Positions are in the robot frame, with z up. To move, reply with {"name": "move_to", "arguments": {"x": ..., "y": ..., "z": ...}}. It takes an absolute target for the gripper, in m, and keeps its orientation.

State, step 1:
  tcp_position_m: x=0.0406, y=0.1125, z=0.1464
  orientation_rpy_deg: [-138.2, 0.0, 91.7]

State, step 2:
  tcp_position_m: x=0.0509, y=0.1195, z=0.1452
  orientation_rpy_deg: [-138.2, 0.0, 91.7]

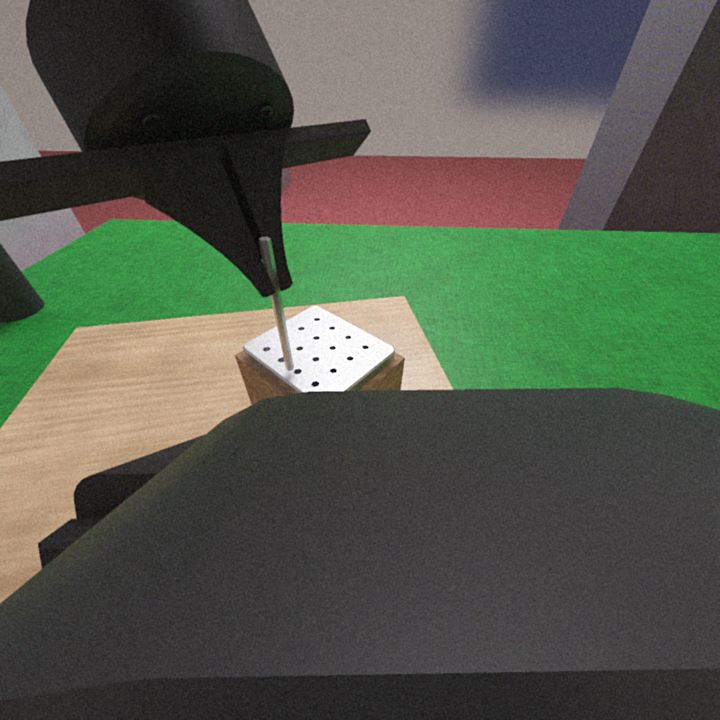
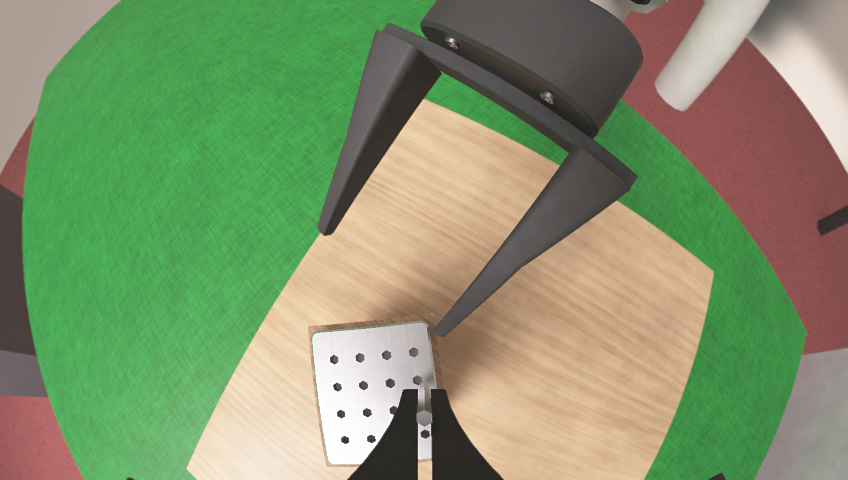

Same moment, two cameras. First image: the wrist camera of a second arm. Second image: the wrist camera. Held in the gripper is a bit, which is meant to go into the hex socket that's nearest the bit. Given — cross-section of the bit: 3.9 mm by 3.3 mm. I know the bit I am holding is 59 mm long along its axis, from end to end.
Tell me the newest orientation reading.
[-138.2, 0.0, 91.7]
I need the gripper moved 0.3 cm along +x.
{"name": "move_to", "arguments": {"x": 0.0539, "y": 0.1195, "z": 0.1452}}
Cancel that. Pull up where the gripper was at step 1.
x=0.0406, y=0.1125, z=0.1464
